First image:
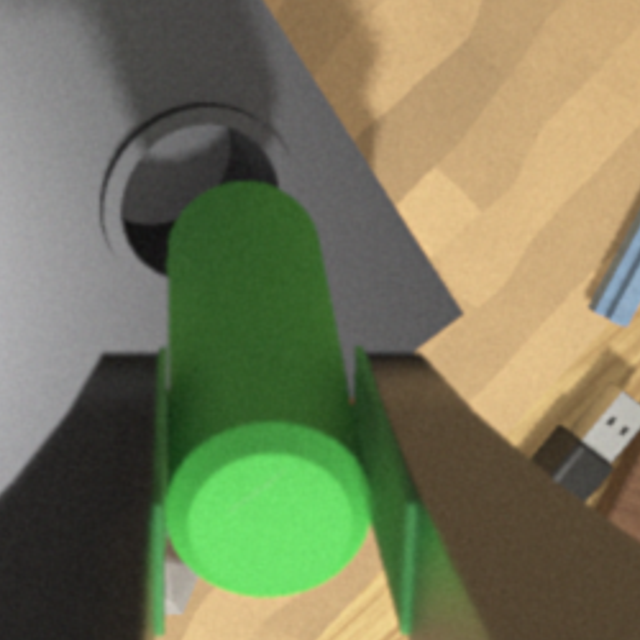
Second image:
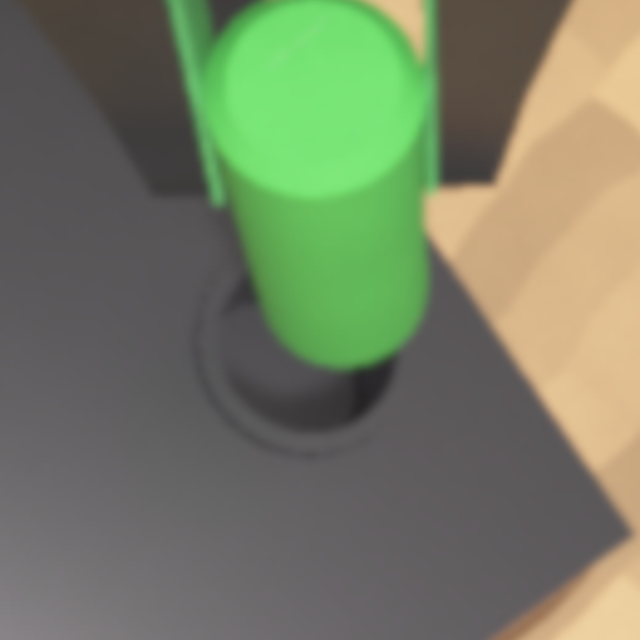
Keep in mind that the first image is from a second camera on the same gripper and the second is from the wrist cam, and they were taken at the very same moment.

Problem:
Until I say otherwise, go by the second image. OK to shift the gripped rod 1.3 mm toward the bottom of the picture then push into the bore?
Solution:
No. Swing the gripped rod's back end 16° right, pivoting on its tip. Then make that move, and push it straight in.
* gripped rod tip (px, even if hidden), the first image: (243, 246)
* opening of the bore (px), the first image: (201, 205)
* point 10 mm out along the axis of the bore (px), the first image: (223, 232)
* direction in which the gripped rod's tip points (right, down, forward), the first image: [-0.02, -0.48, 0.88]
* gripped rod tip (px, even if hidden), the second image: (344, 289)
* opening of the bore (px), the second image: (308, 342)
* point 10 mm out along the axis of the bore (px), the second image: (328, 320)
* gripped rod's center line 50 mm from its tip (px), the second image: (321, 135)
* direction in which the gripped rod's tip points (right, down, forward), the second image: [0.00, 0.29, 0.96]
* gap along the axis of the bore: 18.3 mm
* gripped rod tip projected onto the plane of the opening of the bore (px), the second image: (307, 332)
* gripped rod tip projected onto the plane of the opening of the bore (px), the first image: (200, 195)
